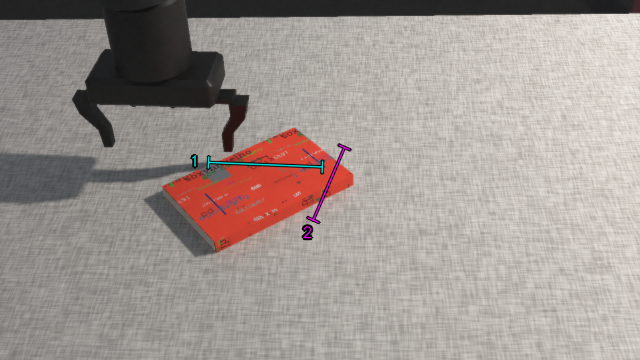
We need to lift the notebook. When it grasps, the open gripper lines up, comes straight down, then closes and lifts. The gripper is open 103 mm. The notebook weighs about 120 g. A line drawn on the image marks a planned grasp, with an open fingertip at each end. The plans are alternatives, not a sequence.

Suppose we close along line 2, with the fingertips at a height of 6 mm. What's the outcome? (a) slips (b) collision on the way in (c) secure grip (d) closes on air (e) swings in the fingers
a

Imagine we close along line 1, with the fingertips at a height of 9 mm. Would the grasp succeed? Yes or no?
No
